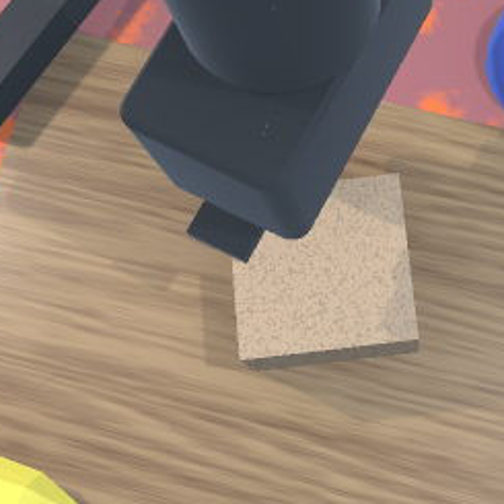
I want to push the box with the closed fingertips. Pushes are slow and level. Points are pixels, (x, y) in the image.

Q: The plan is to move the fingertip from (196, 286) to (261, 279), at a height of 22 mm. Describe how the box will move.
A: It slides along with almost no turn.
